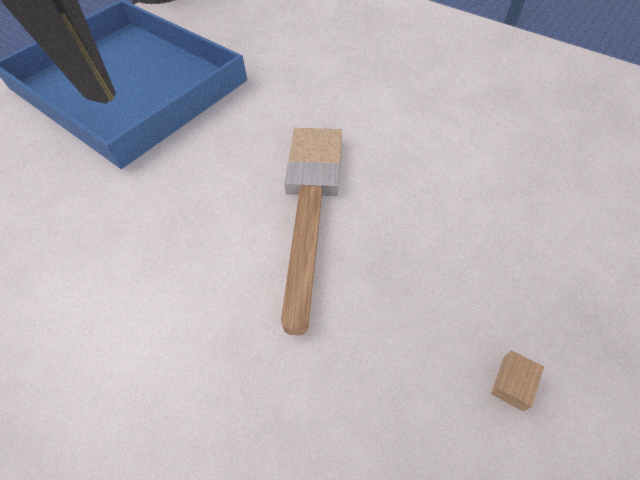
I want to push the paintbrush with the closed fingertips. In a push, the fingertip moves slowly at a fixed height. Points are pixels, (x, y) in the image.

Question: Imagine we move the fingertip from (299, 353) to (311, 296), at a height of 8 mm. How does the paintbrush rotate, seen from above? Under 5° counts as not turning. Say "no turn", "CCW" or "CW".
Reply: no turn
